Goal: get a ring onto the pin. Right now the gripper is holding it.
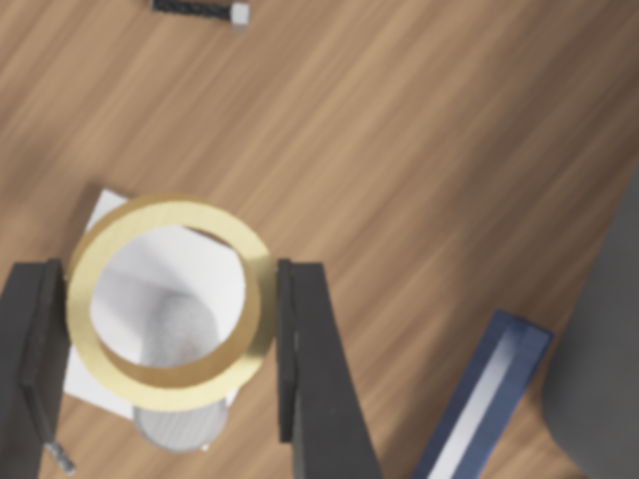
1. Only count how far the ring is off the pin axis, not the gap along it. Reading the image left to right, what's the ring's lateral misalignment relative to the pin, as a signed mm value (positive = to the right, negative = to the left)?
-4 mm
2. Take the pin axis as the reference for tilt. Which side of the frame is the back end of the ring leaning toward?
Right
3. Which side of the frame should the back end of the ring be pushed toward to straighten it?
Left
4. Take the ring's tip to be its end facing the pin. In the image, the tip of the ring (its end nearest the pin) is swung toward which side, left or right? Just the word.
left
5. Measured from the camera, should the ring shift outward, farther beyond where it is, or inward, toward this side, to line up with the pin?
Outward
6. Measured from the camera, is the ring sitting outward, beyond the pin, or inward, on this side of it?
Inward
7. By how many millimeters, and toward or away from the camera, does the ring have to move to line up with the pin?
35 mm away from the camera.
